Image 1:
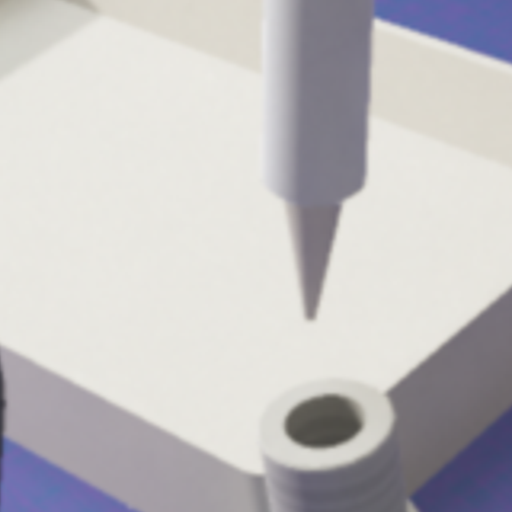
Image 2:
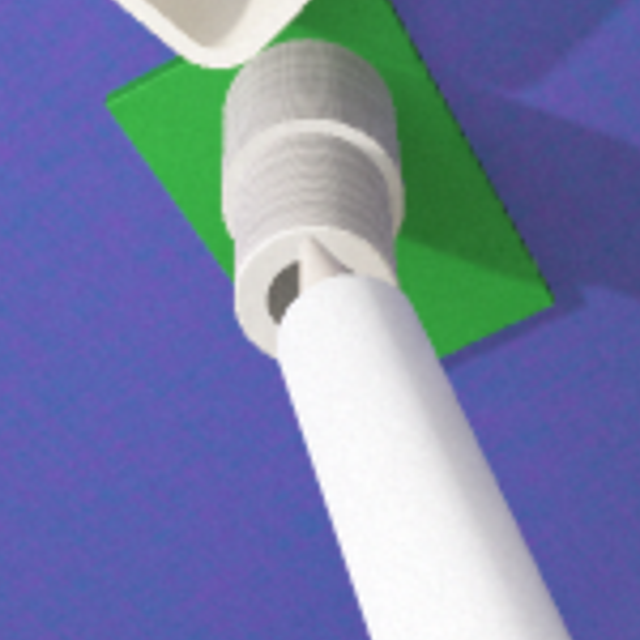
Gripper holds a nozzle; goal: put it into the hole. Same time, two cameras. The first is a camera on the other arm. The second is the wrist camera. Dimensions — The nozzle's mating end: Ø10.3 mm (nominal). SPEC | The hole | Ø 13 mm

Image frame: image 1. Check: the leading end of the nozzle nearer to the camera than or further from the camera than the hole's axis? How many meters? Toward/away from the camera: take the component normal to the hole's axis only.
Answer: 0.0141 m further

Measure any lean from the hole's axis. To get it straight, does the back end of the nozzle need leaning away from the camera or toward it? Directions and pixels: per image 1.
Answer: Toward the camera

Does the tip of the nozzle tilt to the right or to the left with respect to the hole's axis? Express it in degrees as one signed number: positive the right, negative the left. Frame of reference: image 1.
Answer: -9

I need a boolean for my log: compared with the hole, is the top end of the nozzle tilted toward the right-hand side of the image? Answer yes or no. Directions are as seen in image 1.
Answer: yes

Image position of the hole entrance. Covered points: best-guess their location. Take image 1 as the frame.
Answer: (324, 421)

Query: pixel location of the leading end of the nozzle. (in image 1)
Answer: (310, 318)

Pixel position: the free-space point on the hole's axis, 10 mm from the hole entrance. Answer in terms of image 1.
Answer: (316, 371)

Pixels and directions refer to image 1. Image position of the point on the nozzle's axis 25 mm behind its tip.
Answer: (314, 177)

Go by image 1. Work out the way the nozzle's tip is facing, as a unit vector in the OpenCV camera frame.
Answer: [-0.03, 0.85, 0.53]

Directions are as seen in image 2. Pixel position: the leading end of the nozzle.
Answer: (309, 243)

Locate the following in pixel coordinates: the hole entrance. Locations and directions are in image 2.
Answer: (317, 301)

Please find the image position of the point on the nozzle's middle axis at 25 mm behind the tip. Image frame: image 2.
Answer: (349, 342)

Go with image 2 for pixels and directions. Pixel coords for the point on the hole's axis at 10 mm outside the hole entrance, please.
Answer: (318, 345)

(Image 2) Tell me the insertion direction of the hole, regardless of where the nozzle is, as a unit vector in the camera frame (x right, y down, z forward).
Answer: [-0.10, -0.71, 0.70]

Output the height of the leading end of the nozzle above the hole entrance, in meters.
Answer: 0.0094

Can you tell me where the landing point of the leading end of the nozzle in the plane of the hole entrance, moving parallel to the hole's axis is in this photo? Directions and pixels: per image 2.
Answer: (308, 203)

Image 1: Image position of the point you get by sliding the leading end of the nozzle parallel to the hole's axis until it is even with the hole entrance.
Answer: (317, 364)
